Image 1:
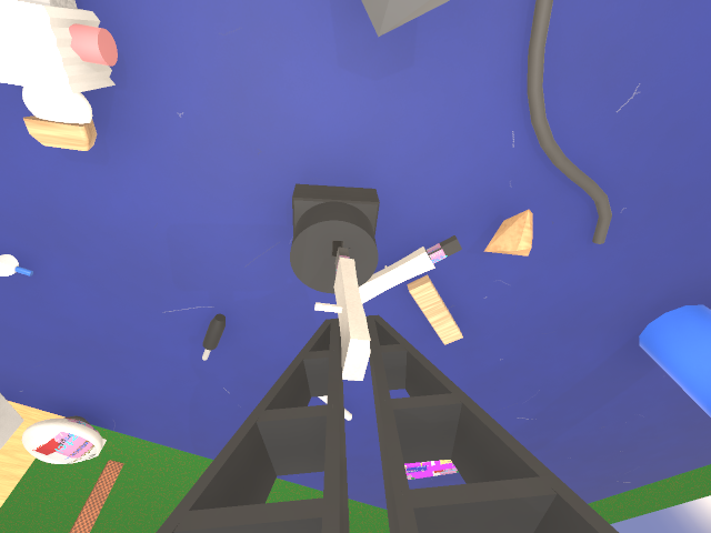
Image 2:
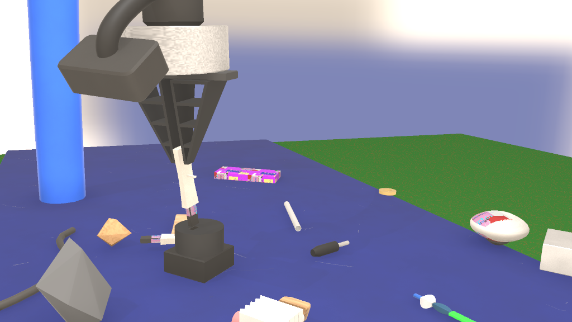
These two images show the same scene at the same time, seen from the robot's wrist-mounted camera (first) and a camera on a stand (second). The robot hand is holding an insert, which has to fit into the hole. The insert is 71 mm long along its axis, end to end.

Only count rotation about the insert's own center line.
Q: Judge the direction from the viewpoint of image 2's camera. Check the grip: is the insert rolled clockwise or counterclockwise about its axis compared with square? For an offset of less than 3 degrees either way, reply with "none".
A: clockwise
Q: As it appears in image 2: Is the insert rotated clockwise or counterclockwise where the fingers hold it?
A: clockwise
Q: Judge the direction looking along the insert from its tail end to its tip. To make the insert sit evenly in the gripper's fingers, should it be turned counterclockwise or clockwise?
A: counterclockwise
